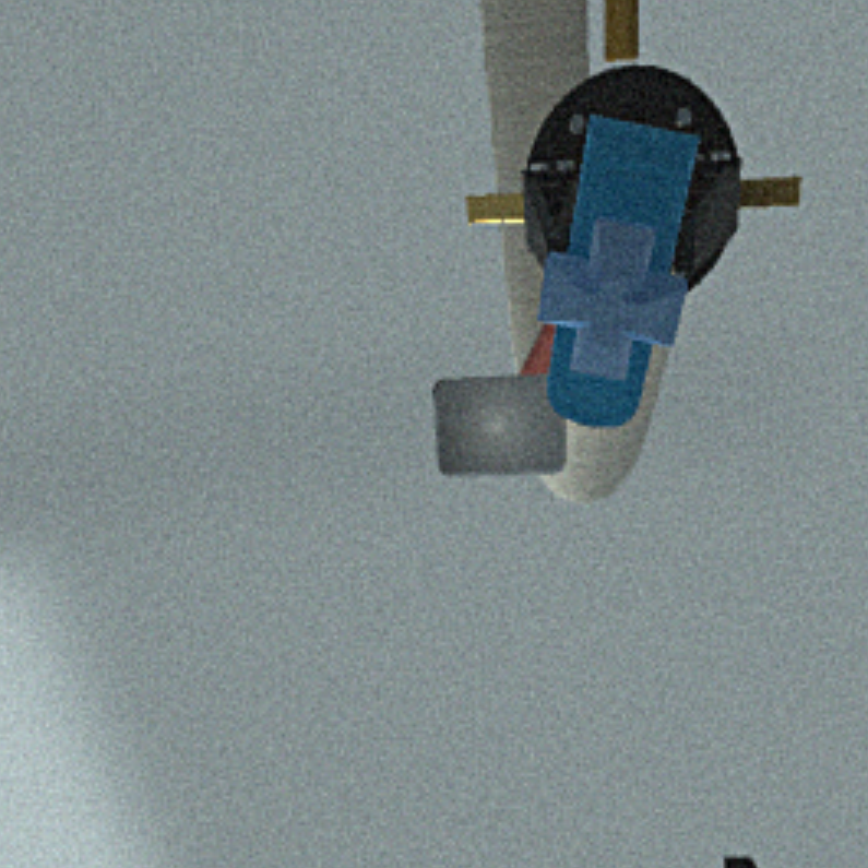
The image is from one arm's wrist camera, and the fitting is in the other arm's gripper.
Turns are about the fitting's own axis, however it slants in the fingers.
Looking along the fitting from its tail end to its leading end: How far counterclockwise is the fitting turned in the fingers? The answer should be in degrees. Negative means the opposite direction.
13
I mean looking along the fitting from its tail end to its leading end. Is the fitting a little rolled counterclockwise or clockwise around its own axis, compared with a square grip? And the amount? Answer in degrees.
counterclockwise, 13 deg
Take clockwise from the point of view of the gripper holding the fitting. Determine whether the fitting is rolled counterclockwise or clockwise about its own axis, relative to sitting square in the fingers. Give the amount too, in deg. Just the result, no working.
counterclockwise, 13 deg
